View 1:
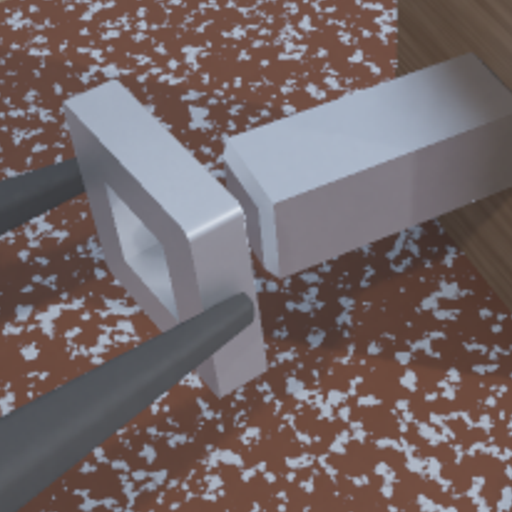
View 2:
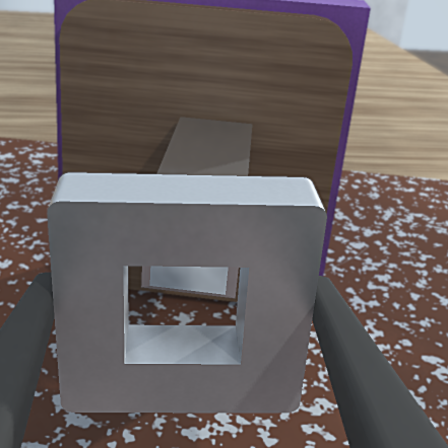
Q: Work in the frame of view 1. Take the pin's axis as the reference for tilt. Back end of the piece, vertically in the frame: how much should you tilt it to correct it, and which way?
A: 7°, up
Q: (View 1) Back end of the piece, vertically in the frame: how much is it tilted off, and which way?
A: 7°, down
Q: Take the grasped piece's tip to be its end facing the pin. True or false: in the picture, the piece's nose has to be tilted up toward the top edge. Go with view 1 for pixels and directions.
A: False
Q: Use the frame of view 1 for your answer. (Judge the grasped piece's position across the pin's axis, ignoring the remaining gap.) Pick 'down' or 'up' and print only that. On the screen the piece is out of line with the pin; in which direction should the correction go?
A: down
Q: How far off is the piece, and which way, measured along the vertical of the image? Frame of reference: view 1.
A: 0.8 mm toward the top
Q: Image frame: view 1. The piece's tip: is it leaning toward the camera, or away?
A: away
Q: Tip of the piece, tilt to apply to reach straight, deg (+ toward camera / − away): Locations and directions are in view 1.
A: 5°
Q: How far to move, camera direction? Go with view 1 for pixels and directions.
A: 0.9 mm away from the camera.
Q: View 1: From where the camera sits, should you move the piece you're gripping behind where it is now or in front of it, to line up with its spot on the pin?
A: Behind
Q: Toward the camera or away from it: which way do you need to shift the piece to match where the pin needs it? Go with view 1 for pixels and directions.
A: Away
